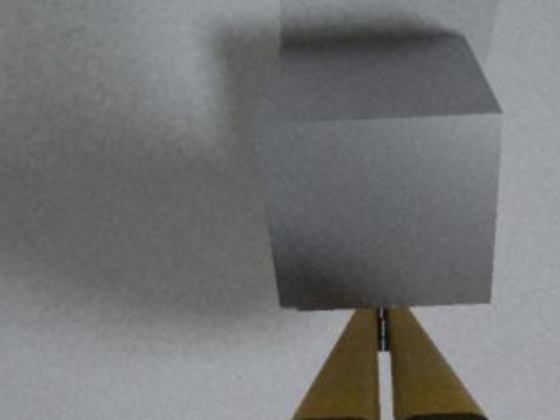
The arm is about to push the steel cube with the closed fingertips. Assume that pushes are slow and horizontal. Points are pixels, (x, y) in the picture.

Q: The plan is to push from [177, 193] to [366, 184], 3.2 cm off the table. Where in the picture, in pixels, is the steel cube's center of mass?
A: [378, 164]

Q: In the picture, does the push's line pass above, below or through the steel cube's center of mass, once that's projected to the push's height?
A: Through it

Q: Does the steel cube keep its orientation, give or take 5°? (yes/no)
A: yes
